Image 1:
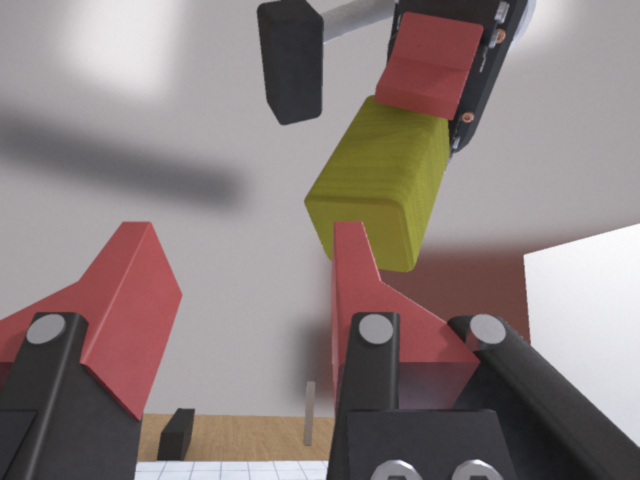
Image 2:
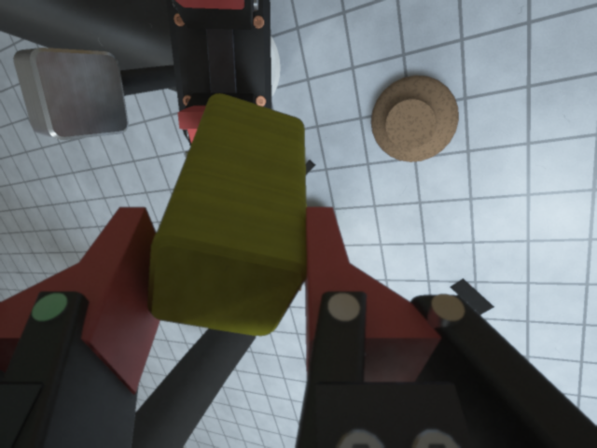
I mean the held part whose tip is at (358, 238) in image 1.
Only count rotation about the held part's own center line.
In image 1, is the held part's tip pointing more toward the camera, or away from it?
toward

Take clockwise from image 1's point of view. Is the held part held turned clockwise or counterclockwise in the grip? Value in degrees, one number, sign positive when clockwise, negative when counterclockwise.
-19
